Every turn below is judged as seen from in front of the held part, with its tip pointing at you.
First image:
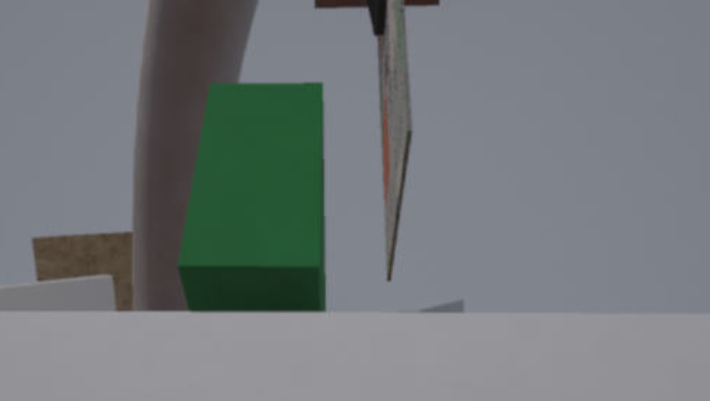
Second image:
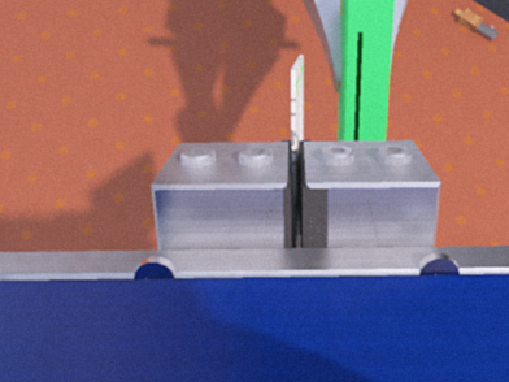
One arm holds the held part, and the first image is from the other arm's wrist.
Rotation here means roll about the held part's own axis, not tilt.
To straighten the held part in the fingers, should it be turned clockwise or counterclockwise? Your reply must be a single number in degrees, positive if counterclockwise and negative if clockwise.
-0.3
